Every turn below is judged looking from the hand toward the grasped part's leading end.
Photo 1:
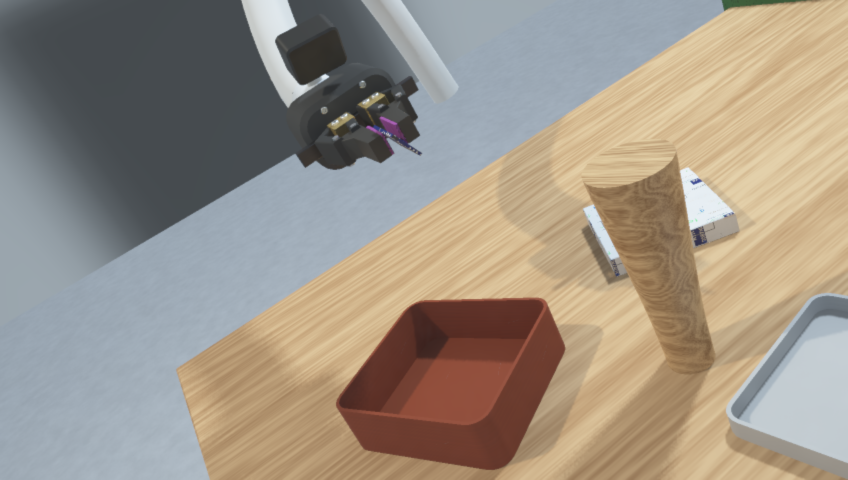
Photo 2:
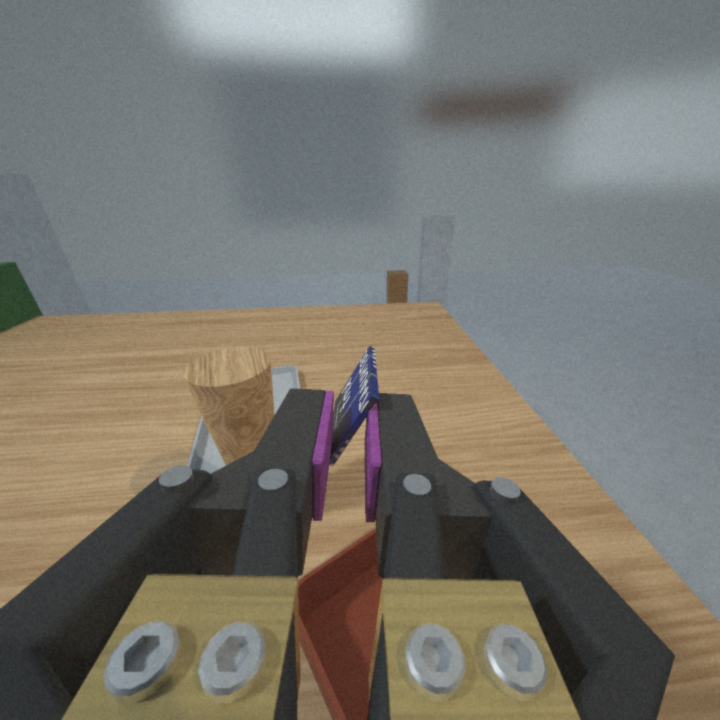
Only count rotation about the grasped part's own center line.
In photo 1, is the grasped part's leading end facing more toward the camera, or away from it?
toward
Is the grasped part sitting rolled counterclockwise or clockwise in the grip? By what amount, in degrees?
clockwise, 26°
